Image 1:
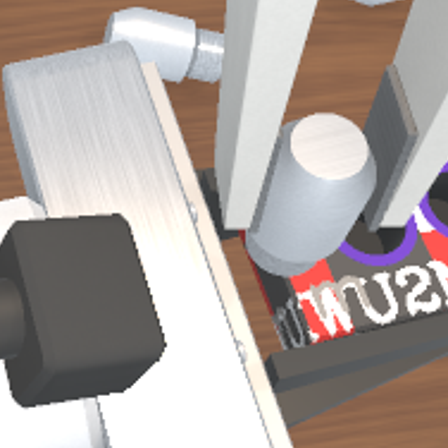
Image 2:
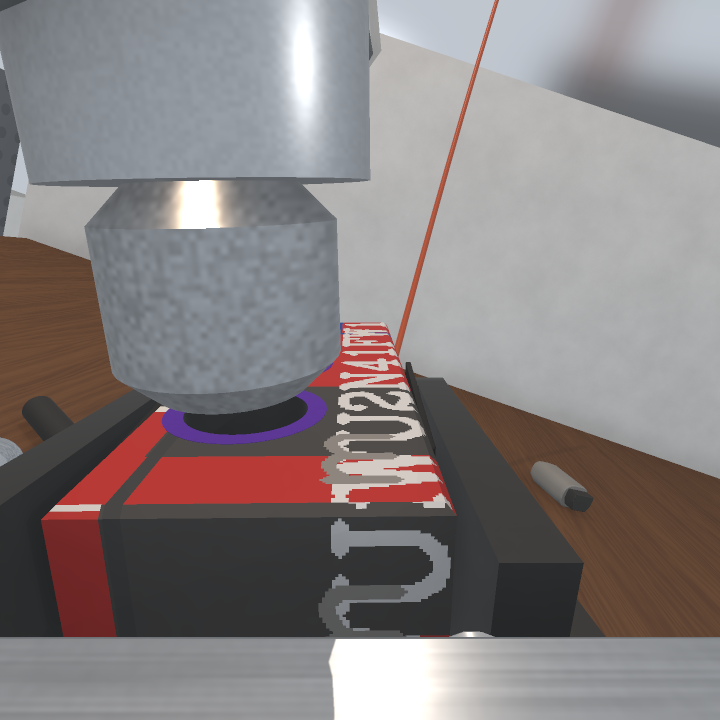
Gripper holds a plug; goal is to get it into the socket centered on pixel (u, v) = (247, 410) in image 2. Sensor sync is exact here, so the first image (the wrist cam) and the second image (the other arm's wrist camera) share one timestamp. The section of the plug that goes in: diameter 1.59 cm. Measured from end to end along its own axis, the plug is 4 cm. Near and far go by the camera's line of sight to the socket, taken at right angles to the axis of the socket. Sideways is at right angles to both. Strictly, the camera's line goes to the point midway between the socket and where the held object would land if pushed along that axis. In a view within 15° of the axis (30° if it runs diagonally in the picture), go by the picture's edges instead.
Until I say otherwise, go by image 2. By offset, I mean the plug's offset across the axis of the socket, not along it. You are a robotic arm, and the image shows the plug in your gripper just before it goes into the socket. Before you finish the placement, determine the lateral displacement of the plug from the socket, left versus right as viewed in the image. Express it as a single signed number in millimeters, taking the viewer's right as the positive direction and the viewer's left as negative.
-1.0 mm
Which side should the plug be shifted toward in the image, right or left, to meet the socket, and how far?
Right, 1.0 mm
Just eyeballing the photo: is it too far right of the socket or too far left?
It's too far left.
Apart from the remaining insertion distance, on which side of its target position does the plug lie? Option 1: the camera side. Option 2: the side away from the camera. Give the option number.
1
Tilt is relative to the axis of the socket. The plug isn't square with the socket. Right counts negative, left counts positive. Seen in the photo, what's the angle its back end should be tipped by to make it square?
-2°
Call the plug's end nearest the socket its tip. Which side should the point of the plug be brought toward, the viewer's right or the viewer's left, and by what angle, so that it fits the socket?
The viewer's left, 2°
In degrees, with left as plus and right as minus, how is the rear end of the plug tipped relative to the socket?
+2°
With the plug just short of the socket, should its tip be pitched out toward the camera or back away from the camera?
Out toward the camera
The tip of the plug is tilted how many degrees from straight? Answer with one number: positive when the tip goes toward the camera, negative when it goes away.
-3°
